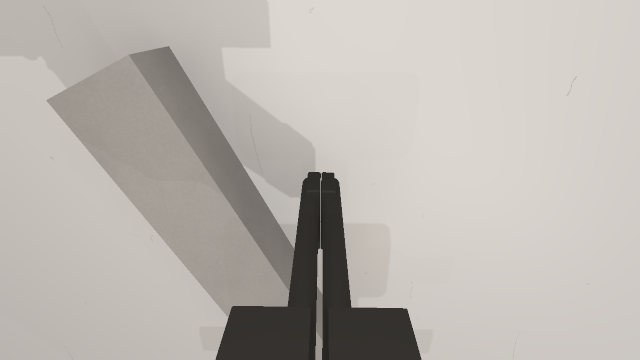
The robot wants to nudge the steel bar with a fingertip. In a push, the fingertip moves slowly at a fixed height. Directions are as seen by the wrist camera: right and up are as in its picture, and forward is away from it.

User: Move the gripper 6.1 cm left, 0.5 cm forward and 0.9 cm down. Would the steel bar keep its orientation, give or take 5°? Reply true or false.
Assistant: false

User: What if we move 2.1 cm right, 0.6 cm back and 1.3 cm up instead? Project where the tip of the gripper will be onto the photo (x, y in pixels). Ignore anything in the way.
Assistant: (377, 166)

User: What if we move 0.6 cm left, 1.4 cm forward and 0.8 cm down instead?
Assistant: (306, 215)
